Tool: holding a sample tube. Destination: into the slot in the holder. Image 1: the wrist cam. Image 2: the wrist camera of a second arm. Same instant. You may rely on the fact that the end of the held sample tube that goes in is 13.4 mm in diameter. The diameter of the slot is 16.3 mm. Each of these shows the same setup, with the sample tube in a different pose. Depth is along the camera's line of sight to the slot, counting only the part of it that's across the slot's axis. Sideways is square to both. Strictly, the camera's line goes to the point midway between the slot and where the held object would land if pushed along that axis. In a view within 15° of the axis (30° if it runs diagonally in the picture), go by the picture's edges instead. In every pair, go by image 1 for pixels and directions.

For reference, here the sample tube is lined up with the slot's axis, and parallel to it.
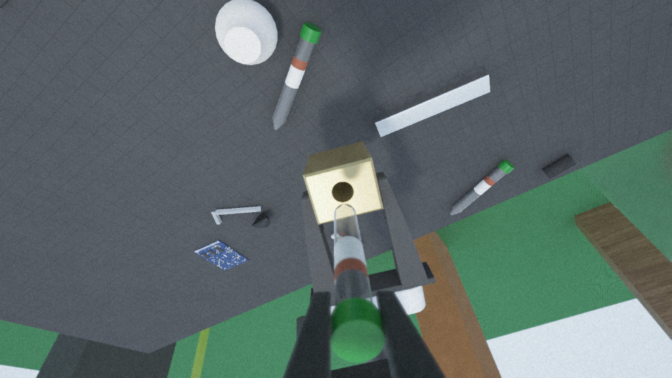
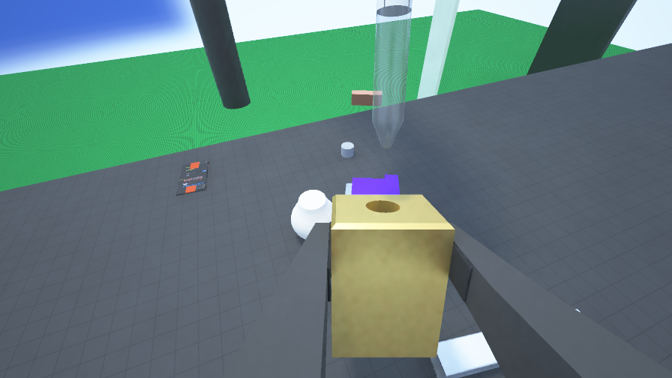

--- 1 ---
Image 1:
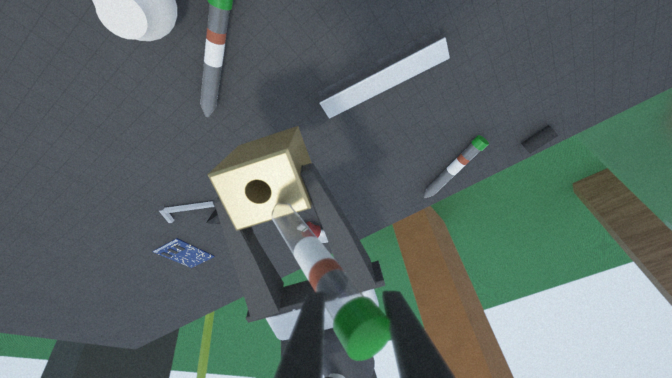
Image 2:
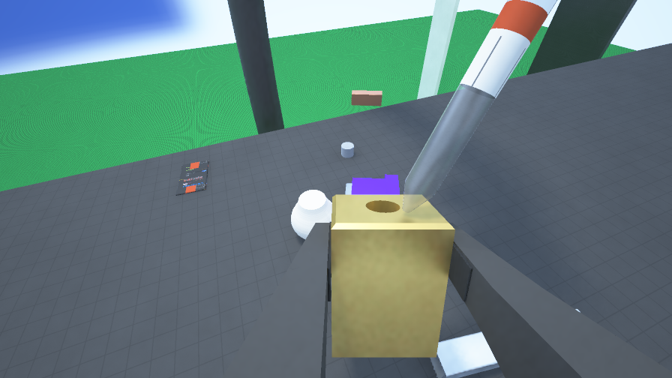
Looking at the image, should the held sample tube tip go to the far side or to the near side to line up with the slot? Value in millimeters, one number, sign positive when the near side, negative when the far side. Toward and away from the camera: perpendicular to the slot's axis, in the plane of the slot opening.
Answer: 3
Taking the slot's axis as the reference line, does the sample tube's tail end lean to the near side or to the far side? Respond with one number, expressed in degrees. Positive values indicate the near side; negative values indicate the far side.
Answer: 11.8
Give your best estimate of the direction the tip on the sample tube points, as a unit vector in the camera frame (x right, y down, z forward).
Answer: [-0.43, -0.33, 0.84]

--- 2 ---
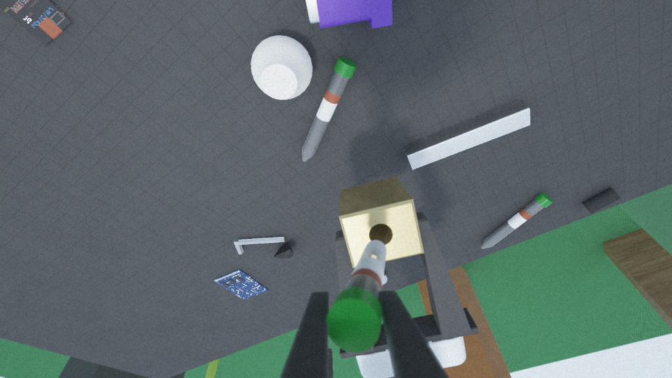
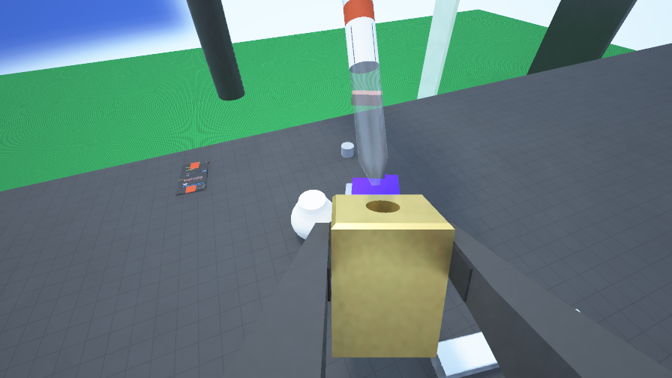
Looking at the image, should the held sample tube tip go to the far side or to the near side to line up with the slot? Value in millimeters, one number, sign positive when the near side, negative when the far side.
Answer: 2
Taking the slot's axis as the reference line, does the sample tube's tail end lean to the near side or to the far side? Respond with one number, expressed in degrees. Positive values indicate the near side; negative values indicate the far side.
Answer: 15.2
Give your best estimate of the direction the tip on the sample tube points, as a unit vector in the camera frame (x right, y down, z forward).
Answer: [0.20, -0.03, 0.98]
